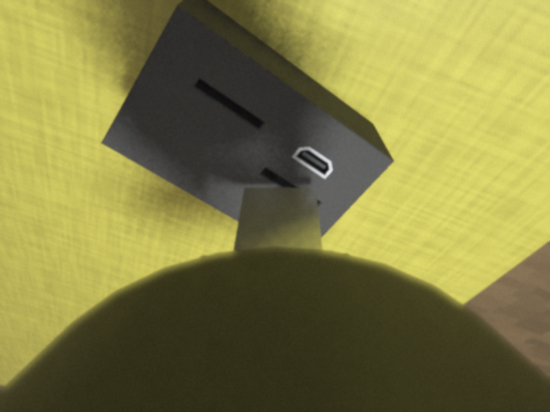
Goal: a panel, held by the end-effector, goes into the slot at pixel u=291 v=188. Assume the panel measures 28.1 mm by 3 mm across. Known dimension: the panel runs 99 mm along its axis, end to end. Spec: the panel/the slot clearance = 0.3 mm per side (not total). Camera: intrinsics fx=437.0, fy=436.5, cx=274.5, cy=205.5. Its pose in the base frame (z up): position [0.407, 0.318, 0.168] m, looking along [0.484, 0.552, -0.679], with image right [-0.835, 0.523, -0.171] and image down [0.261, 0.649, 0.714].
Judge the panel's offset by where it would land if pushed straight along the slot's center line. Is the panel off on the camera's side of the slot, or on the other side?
the camera's side

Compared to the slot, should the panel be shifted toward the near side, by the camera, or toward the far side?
Toward the far side, 3.6 mm.

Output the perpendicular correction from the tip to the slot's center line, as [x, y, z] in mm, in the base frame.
[-2.5, 5.3, 0.0]

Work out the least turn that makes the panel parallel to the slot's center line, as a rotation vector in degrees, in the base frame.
[-1, -2, -1]

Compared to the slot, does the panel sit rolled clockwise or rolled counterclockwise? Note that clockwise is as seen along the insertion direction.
Counterclockwise

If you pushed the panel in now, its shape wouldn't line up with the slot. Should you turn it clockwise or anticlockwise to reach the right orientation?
Turn it clockwise.

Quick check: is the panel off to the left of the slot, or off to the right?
It's off to the left.

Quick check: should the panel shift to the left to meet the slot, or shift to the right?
It should shift to the right.

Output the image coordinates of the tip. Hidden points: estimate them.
(280, 190)

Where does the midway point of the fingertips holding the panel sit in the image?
(275, 286)

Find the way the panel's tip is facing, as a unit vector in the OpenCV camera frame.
[0.03, -0.52, 0.85]

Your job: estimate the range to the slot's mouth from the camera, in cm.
18.1 cm

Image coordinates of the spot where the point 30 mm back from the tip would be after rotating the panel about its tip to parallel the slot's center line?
(281, 234)

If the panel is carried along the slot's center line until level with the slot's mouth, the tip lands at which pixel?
(279, 181)
